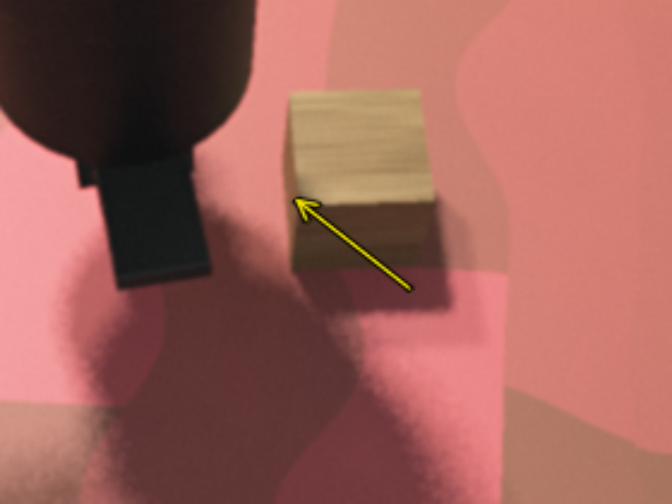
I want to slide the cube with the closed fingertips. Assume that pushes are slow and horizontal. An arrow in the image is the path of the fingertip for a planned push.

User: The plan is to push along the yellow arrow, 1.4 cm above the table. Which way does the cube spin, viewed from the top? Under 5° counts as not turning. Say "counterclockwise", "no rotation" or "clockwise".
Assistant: clockwise
